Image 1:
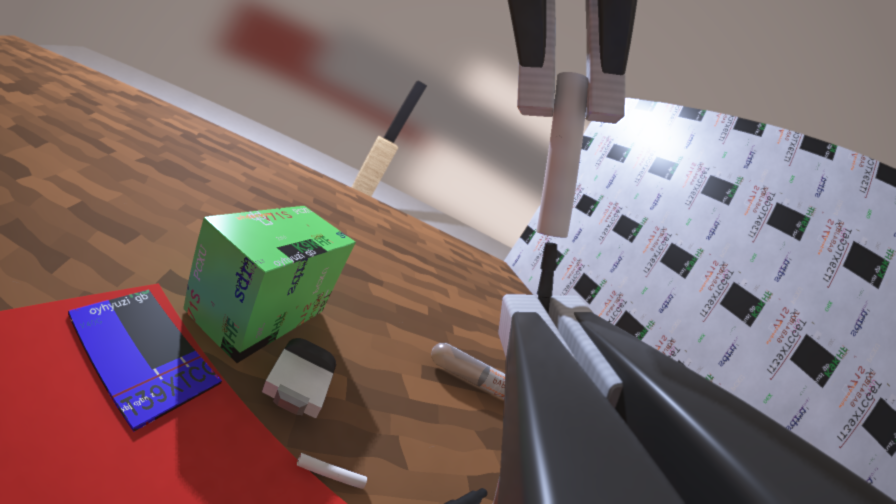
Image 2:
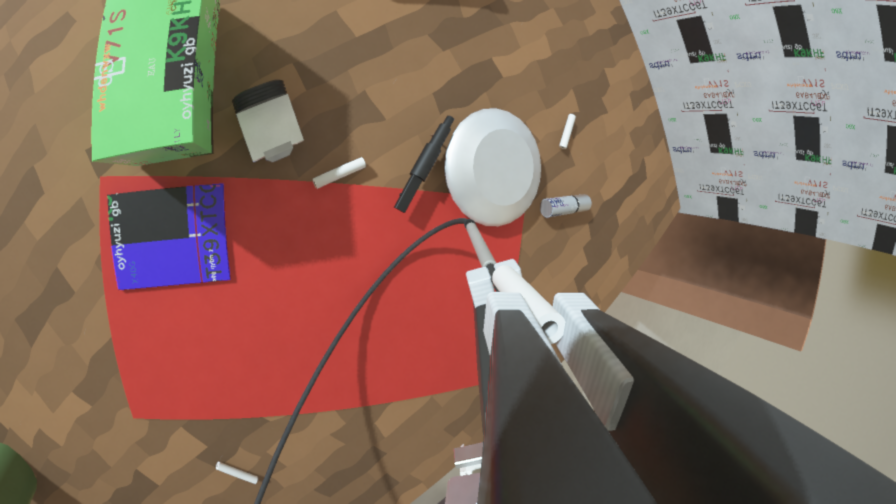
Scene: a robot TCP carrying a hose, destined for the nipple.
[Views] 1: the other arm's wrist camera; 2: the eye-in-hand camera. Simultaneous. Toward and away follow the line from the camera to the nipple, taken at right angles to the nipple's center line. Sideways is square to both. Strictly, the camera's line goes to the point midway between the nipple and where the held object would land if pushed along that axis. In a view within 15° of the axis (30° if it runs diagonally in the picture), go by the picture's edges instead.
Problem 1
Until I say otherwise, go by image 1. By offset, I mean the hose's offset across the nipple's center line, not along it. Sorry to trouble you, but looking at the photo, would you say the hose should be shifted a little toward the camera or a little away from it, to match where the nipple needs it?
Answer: toward
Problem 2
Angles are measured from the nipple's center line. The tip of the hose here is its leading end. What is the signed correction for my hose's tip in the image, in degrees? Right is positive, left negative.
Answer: 4°
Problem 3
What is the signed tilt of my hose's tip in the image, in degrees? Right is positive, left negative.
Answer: -4°
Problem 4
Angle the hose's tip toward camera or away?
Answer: away
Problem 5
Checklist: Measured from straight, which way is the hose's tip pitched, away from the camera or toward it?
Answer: The tip is pitched 3° toward the camera.
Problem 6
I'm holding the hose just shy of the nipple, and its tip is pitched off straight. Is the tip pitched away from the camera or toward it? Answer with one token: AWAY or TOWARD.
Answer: TOWARD
